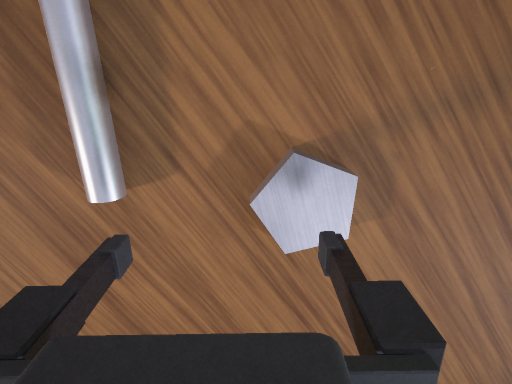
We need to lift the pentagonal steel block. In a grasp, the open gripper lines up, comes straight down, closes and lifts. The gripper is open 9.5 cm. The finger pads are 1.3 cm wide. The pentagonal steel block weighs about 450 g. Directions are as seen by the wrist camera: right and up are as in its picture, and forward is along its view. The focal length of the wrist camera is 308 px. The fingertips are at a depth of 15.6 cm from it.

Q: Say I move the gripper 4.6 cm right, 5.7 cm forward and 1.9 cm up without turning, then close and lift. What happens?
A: It's held firmly, and lifts cleanly.

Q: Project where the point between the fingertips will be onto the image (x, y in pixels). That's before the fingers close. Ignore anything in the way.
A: (299, 205)

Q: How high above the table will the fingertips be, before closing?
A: 0.8 cm

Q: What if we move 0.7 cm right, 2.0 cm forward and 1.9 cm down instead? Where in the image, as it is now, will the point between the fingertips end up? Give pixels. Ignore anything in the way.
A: (241, 272)

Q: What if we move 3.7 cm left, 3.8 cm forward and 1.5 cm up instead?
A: (172, 212)

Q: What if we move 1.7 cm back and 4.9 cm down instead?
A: (220, 361)

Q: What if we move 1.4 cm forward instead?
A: (227, 242)
